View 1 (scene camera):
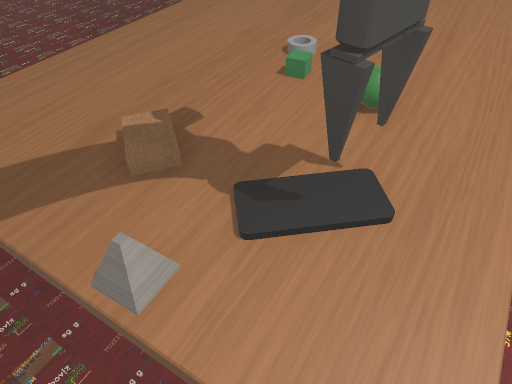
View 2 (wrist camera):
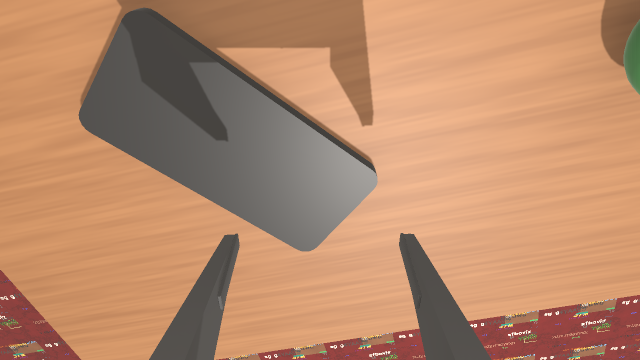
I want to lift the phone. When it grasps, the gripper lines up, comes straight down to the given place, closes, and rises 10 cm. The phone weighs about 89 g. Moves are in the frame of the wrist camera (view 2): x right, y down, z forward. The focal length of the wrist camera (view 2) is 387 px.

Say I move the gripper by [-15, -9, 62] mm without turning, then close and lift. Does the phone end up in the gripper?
No.

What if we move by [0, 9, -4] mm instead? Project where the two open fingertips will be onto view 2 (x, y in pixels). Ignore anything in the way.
[237, 260] and [401, 260]

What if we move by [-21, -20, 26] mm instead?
[210, 194] and [350, 193]

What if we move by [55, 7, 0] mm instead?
[359, 255] and [519, 254]

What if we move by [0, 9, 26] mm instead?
[249, 249] and [389, 248]

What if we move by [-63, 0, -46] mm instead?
[25, 260] and [242, 259]

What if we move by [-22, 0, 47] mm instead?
[217, 227] and [344, 226]

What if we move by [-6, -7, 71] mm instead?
[253, 211] and [367, 211]

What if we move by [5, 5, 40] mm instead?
[262, 236] and [393, 236]
